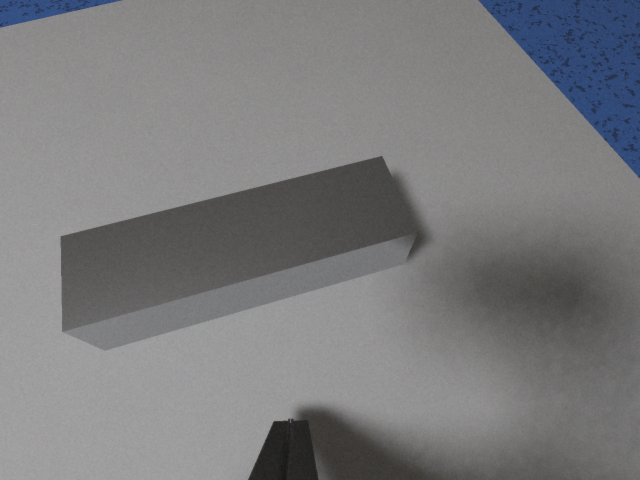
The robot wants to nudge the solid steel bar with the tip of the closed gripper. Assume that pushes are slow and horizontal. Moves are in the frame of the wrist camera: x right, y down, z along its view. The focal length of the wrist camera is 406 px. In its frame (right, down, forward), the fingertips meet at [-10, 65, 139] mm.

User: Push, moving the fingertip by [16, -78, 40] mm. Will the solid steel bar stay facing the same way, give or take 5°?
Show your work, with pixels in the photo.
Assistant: The push goes from [291, 429] to [334, 210].
In the photo, it goes mostly up.
The center of mass is at [246, 251].
The push's line passes right of the center of mass.
Pushing up, right of the center of mass, turns it counterclockwise.
Answer: No

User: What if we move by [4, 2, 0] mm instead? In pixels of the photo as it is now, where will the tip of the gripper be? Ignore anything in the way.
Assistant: [302, 435]

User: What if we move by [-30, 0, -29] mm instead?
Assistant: [172, 478]

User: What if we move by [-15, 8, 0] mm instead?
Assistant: [247, 452]
